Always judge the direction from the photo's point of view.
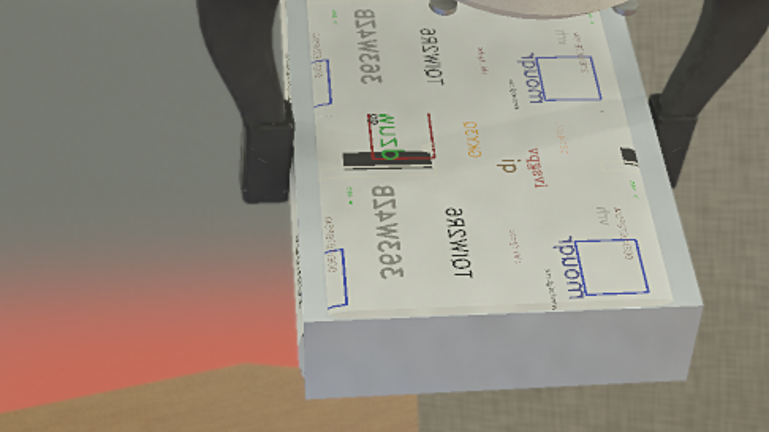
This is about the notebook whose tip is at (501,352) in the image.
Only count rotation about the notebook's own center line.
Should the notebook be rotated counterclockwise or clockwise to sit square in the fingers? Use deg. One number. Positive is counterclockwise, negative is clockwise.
-5

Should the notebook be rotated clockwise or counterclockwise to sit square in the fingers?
clockwise
